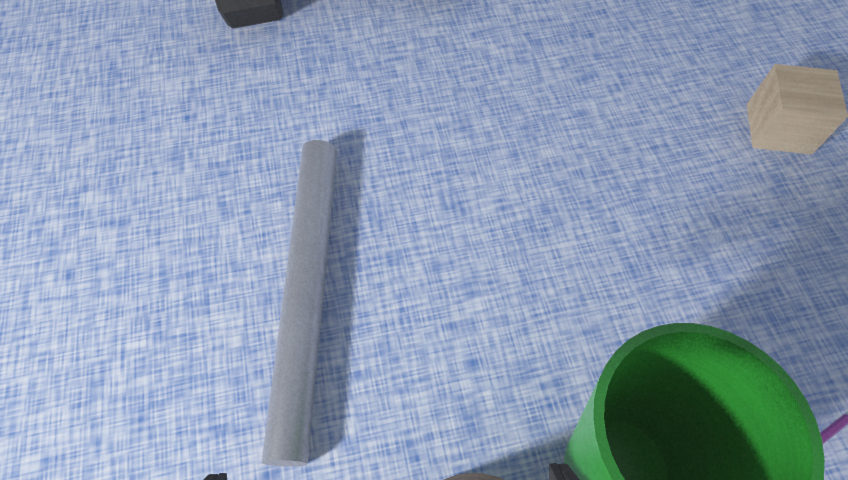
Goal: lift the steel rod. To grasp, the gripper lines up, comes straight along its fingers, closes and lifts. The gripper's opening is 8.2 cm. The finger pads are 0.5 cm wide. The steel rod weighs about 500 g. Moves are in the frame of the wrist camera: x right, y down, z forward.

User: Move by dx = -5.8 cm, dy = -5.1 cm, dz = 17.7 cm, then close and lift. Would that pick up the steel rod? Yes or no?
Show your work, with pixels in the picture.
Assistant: Open fingertips: (230, 258) and (377, 254)
Their height above the table: 1.2 cm
Way in: clear.
The fingers overlap it by 1.3 cm from their tips.
Width at the pads: 2.0 cm
Once gripped, the pads press on it about 5° from head-on.
Weight: about 500 g
Center of mass: (304, 285)
The pads can hold that.
Answer: Yes
